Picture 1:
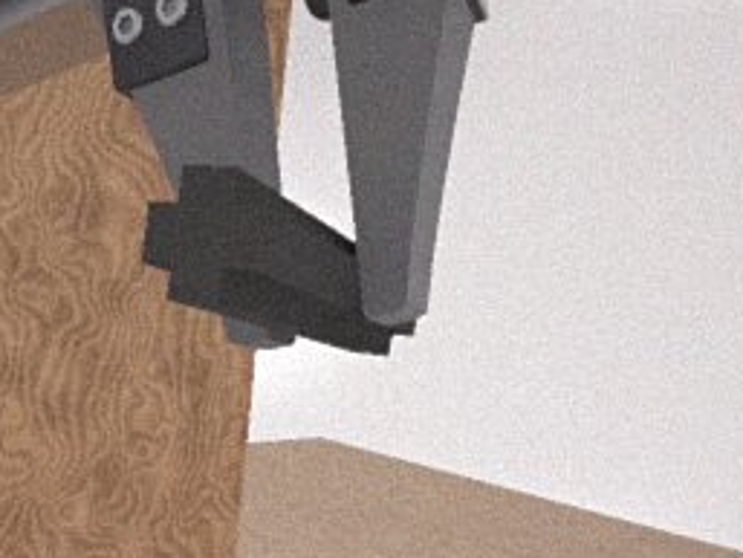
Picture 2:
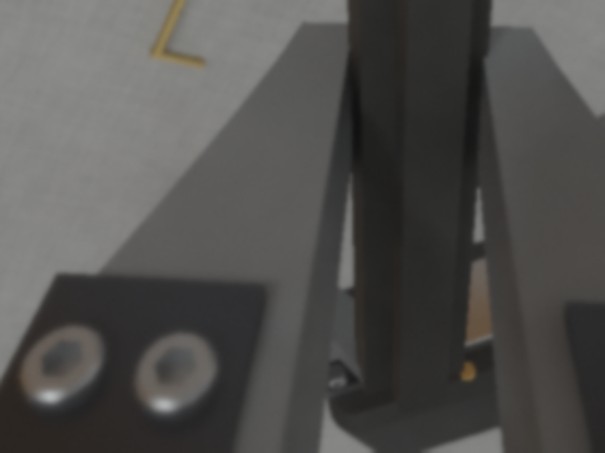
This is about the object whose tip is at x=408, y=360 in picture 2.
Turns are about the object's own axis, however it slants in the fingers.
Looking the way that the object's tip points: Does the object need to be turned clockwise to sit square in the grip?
yes

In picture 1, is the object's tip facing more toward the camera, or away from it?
toward
